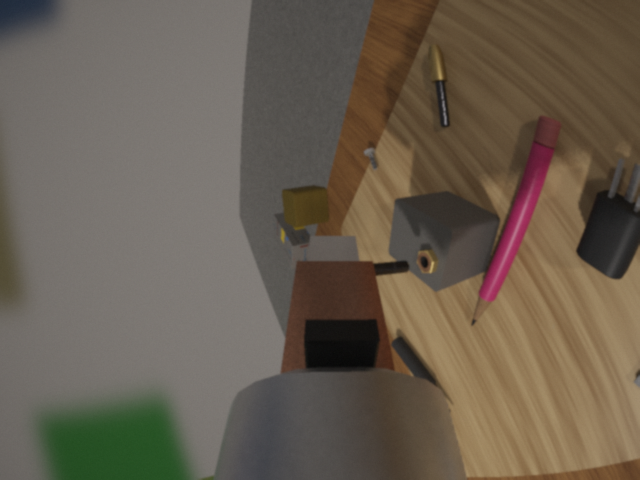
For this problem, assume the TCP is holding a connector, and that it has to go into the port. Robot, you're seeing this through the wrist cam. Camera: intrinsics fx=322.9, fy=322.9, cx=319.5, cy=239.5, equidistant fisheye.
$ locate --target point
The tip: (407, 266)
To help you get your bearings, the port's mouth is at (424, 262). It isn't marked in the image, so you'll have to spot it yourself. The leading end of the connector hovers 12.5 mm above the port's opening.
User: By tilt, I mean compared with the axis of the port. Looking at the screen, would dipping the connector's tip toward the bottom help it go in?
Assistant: No
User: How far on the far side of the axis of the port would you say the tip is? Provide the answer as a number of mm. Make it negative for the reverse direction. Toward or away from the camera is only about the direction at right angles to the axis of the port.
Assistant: -0.7
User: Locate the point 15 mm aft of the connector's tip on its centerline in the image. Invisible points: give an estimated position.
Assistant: (382, 268)
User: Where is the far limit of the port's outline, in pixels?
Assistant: (420, 263)
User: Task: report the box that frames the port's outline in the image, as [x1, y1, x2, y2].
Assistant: [420, 256, 428, 268]
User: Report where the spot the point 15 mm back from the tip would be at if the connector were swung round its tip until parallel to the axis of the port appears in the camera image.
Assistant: (383, 273)
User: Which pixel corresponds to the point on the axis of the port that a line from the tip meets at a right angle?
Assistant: (406, 267)
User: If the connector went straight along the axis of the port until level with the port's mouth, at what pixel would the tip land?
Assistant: (424, 260)
